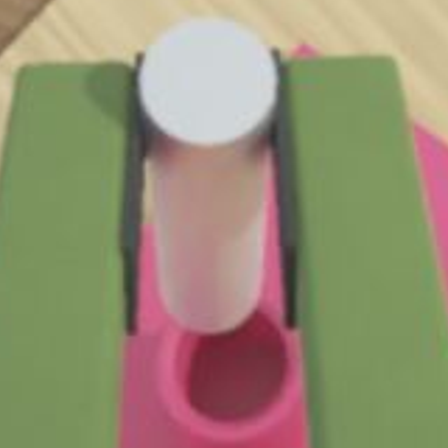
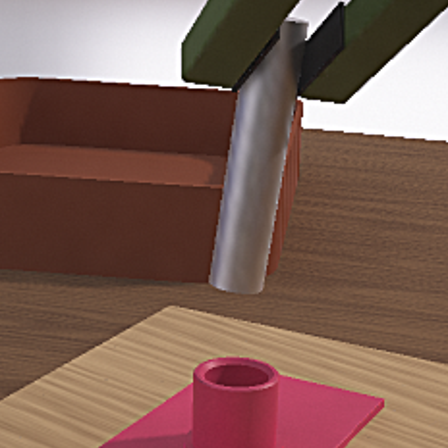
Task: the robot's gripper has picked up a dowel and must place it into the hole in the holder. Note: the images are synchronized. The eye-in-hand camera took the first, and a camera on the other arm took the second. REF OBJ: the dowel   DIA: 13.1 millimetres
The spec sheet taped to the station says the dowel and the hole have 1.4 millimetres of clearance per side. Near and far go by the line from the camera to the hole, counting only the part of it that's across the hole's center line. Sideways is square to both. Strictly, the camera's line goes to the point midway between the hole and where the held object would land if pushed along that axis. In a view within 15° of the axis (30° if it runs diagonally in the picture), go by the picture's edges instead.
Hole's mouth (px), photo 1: [229, 359]
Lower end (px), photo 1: [210, 280]
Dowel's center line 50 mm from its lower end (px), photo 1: [208, 128]
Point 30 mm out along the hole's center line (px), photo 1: [201, 294]
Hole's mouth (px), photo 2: [236, 372]
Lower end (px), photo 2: [235, 285]
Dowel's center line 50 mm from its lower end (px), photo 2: [270, 73]
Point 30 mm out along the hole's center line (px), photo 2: [241, 255]
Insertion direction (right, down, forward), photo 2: [-0.05, 0.90, 0.43]
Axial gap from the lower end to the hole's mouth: 21 mm
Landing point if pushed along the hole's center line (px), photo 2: [232, 365]
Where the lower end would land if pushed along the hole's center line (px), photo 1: [229, 327]
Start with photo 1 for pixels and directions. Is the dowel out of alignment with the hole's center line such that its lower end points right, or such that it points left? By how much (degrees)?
Left, 7°
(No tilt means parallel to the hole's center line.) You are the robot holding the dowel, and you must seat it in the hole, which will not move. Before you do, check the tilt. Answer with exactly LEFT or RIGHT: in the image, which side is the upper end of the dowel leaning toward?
RIGHT
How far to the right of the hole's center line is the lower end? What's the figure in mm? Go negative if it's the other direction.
+2
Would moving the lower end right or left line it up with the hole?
Left
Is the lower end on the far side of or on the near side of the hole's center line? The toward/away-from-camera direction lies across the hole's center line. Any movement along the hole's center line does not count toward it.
Far side
